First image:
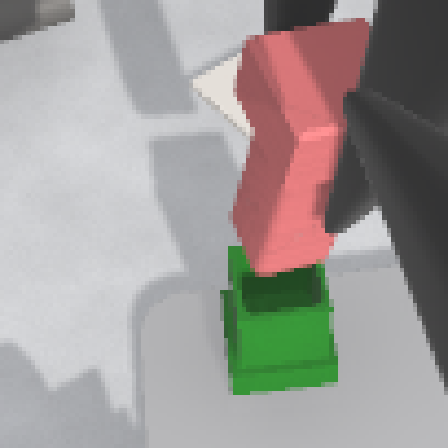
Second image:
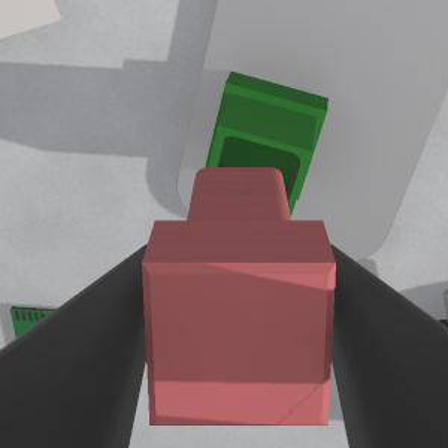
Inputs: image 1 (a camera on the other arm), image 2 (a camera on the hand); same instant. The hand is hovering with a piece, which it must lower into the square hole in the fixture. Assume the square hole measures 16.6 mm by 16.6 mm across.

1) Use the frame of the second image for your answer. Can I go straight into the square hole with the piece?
No. Swing the piece's tail end 6° left and 10° away from the camera, pivoting on its leading end. Roll it 14° clockwise, as seen from its tail end. Shift the piece 1 mm right. Then push it straight in.
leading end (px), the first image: (279, 234)
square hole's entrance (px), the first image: (279, 277)
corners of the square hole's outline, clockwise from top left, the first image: (235, 250), (312, 241), (325, 304), (244, 314)
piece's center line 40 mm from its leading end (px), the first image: (323, 105)
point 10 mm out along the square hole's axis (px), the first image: (279, 248)
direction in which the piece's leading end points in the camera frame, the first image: [-0.07, 0.72, 0.69]
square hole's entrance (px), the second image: (253, 180)
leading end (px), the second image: (238, 208)
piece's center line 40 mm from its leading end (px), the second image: (238, 315)
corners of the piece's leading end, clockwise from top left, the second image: (194, 167), (283, 167), (281, 248), (196, 248)
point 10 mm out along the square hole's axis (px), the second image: (246, 203)
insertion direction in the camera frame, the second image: [0.14, -0.45, 0.88]
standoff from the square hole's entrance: 13 mm
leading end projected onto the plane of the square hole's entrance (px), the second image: (247, 178)
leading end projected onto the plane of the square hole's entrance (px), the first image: (278, 273)
